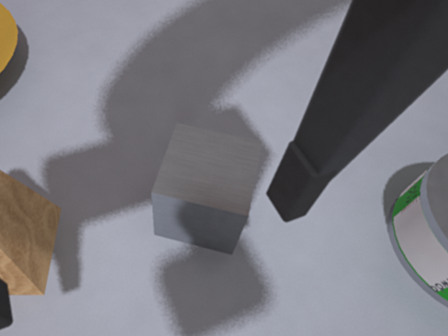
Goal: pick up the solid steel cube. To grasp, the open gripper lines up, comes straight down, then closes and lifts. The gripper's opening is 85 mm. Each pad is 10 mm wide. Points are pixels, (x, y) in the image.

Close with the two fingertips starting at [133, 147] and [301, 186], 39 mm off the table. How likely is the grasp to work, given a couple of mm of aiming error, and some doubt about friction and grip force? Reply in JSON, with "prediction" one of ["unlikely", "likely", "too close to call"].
{"prediction": "likely"}
